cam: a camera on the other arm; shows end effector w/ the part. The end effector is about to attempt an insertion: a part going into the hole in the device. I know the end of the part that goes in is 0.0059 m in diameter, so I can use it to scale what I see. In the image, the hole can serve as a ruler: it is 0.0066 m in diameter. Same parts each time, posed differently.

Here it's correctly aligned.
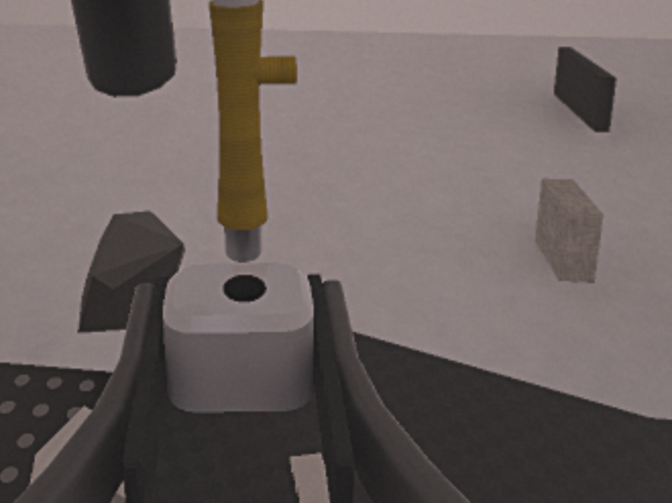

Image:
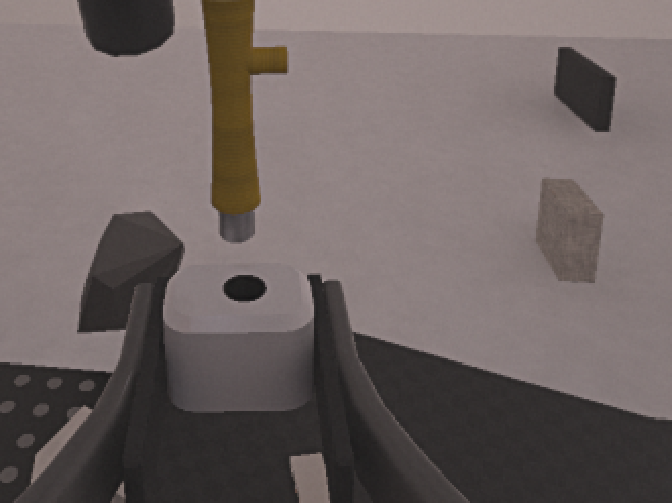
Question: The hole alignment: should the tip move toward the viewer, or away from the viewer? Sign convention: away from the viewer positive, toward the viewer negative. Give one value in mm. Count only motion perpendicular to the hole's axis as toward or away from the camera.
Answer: -3.7

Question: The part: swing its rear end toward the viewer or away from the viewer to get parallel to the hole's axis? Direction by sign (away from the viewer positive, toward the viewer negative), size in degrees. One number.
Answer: 4

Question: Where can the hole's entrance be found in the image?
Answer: [244, 288]

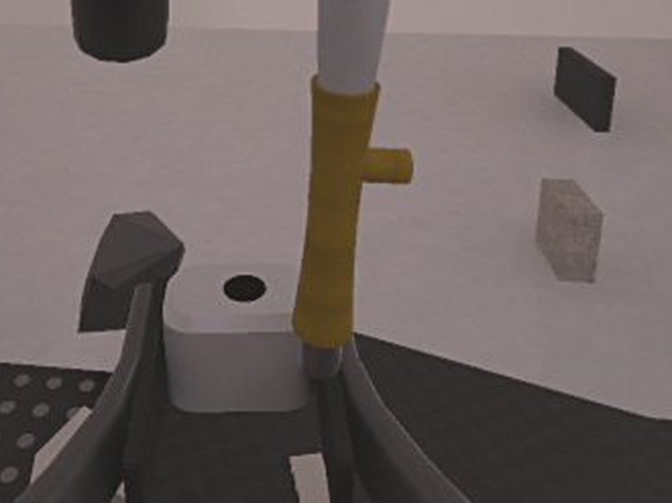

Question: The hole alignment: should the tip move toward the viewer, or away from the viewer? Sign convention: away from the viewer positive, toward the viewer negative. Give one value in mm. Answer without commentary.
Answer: 16.8

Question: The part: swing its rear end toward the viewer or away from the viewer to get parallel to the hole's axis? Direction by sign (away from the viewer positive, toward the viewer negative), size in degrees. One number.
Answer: 3

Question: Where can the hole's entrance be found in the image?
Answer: [244, 288]

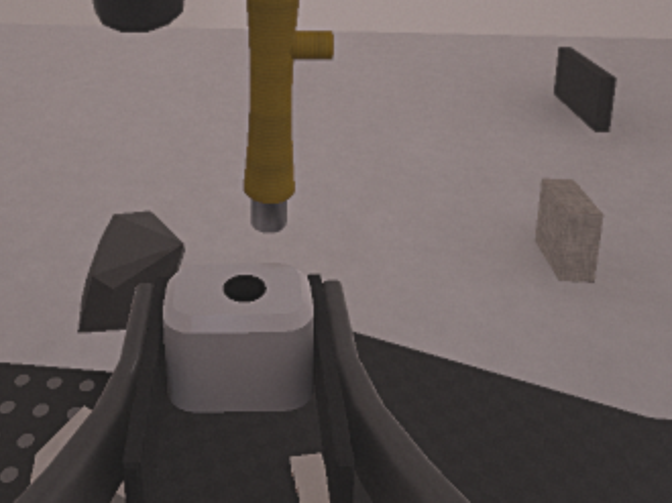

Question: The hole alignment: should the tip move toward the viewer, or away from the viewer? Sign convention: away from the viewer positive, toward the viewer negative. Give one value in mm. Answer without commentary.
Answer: -0.7

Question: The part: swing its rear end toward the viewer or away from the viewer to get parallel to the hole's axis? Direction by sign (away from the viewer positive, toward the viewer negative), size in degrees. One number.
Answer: 6

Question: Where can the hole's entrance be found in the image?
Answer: [244, 288]

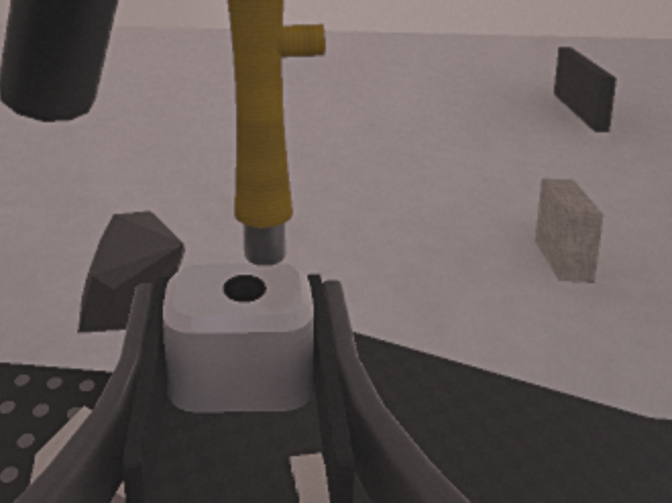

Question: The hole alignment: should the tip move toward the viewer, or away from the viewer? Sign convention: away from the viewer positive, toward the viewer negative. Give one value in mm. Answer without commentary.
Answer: 12.1

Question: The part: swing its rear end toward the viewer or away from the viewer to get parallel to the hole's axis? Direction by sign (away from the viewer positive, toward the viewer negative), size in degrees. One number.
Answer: -3

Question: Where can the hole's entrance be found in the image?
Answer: [244, 288]

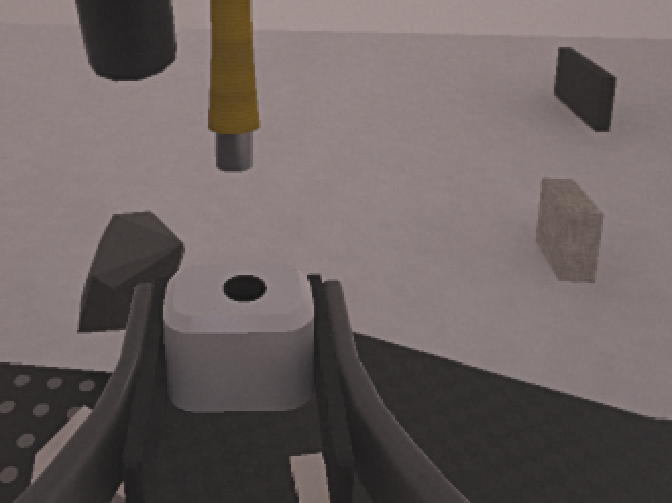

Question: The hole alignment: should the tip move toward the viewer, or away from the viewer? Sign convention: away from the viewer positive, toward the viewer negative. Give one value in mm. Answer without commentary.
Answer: -0.8

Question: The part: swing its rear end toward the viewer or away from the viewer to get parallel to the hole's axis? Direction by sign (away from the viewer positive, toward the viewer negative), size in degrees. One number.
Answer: -6

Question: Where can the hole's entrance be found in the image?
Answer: [244, 288]

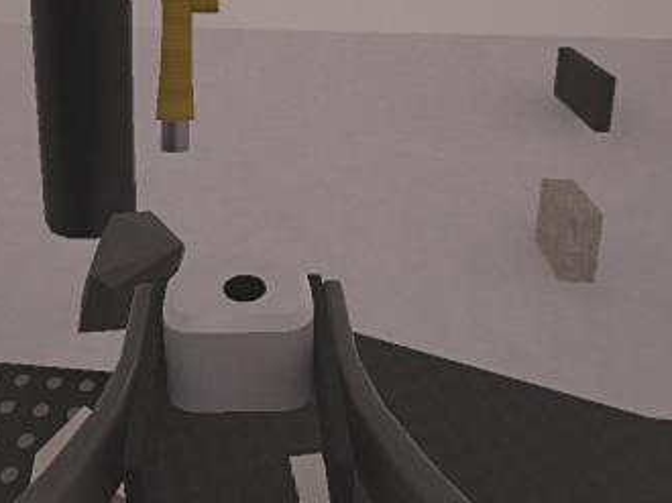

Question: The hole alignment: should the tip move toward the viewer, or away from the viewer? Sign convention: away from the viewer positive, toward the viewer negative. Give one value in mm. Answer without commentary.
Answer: -30.3

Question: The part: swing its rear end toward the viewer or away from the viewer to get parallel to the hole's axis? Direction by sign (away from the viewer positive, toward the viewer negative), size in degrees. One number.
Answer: -18

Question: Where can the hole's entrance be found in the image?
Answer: [244, 288]
